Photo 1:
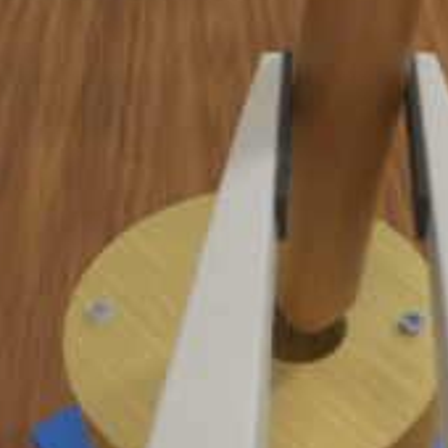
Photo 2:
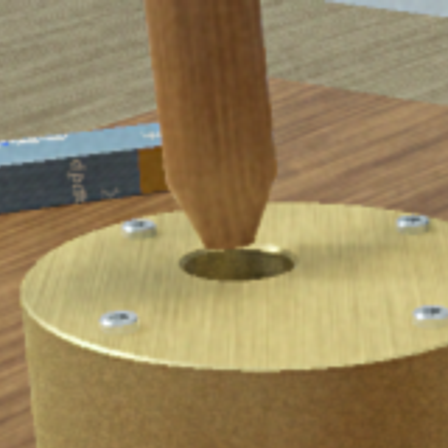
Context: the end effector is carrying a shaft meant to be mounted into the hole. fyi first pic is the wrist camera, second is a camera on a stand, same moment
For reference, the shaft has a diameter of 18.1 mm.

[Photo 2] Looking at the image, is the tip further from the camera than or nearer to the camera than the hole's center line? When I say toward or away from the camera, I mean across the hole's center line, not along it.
further

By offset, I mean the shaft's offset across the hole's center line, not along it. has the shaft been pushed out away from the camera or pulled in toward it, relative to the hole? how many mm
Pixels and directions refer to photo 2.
pushed out away from the camera, 1.1 mm

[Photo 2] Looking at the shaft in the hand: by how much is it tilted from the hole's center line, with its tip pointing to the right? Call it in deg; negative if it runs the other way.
4

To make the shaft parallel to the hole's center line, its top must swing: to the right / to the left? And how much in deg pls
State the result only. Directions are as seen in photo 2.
right, 4°

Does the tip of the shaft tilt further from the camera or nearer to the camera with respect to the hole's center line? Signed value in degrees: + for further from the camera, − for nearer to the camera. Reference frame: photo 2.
-6

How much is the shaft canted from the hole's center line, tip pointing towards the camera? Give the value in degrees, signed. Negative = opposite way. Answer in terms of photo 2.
6
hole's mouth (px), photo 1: (299, 326)
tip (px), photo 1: (308, 317)
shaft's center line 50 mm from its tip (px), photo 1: (339, 141)
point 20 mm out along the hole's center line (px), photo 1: (297, 262)
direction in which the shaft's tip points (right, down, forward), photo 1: [-0.12, 0.76, 0.64]
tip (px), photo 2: (229, 244)
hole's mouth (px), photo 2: (238, 261)
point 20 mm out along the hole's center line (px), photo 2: (233, 139)
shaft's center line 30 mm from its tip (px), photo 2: (208, 53)
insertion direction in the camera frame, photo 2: [0.00, 0.86, 0.51]
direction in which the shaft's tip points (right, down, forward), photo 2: [0.08, 0.91, 0.41]
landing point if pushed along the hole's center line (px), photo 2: (230, 259)
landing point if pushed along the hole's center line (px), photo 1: (308, 325)
